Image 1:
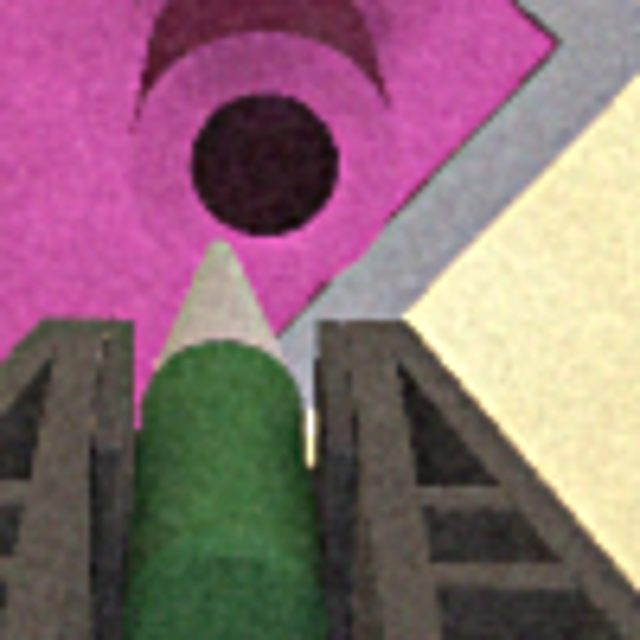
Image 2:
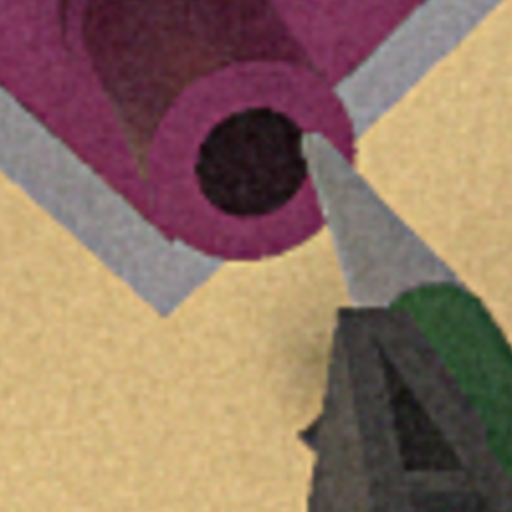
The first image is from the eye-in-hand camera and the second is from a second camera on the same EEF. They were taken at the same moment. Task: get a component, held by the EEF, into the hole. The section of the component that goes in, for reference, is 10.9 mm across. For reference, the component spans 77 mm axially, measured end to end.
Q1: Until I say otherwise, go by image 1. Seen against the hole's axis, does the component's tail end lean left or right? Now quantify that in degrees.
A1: 1 degree right
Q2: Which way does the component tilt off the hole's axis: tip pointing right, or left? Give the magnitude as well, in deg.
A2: 1 degree left
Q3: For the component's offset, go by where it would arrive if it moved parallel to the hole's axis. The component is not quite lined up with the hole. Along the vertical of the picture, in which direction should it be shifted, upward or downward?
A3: Upward
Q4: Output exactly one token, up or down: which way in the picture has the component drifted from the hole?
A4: down
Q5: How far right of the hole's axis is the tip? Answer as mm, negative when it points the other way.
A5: -3.7
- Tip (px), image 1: (219, 253)
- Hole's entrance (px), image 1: (264, 165)
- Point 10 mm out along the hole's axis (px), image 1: (266, 194)
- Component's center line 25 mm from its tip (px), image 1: (220, 346)
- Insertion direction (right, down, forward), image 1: [0.01, -0.39, 0.92]
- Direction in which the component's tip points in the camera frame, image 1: [0.00, -0.39, 0.92]
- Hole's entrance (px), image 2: (253, 163)
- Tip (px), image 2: (311, 141)
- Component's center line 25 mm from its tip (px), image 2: (379, 254)
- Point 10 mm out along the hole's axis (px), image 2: (276, 204)
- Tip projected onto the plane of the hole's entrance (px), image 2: (293, 113)
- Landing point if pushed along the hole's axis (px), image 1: (220, 230)
